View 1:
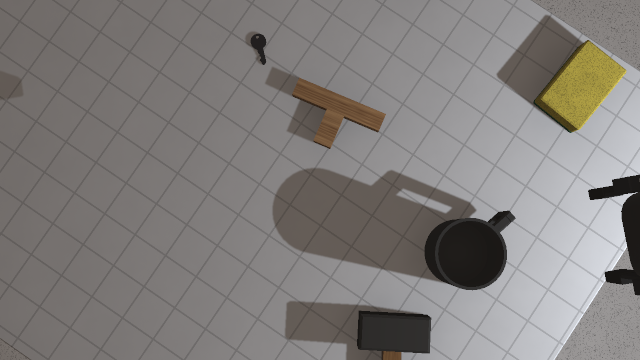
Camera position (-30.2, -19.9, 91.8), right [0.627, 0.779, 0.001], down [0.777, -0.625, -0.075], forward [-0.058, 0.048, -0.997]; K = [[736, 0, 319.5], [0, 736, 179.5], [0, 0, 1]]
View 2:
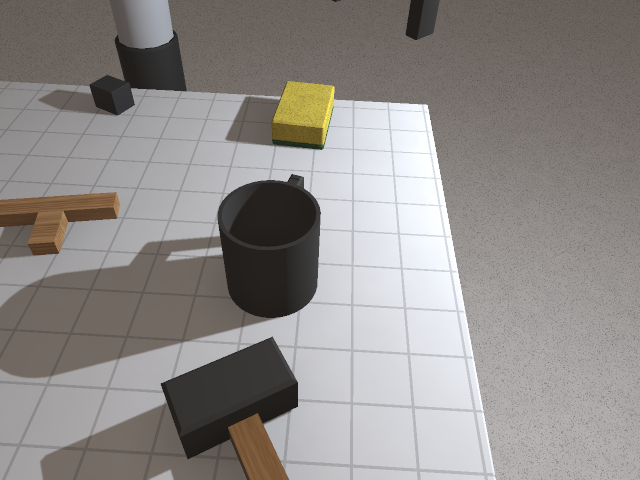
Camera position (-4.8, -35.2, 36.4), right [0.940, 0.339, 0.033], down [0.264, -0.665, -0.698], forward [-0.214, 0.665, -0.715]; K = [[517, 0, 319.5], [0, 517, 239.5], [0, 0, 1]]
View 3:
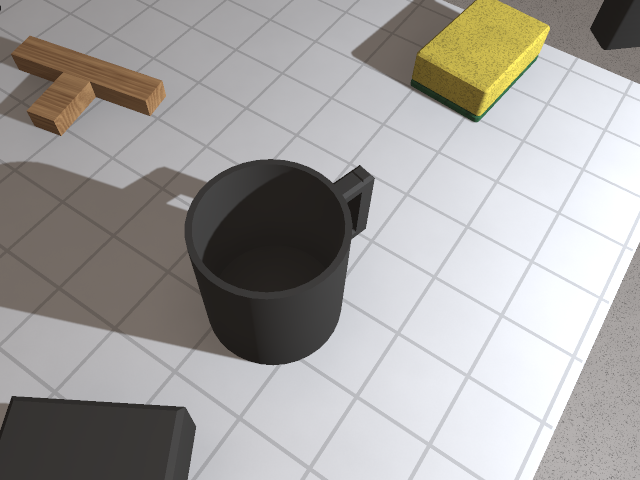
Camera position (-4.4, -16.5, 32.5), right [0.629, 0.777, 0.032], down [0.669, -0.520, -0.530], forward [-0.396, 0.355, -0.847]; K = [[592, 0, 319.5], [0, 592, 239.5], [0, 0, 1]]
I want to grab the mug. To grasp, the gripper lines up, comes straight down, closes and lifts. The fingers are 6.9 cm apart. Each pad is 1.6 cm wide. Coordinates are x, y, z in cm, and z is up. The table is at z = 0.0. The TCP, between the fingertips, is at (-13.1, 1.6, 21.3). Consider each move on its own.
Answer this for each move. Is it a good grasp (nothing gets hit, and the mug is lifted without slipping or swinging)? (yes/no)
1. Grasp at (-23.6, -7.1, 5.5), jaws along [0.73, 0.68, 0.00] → no
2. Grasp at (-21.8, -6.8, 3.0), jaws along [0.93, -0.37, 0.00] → yes
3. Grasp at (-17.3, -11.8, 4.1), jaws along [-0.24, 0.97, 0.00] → yes
